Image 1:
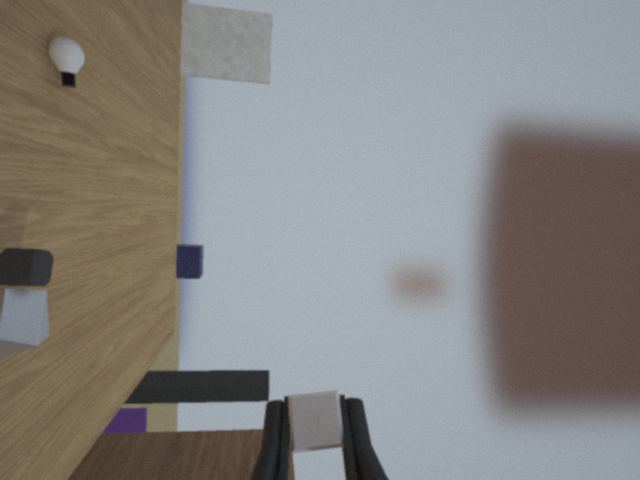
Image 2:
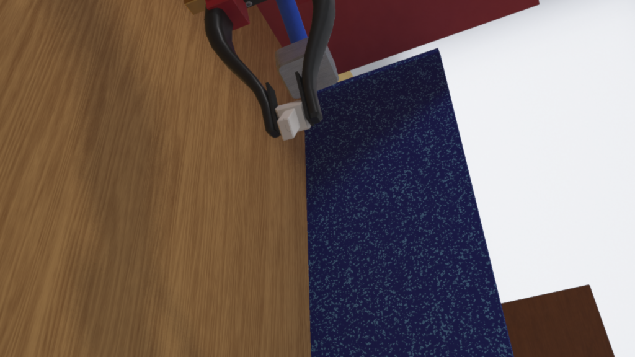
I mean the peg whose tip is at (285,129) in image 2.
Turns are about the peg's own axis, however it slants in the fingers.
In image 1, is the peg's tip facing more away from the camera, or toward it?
Away

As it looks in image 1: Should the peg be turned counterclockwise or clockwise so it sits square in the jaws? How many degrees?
Clockwise, 4°
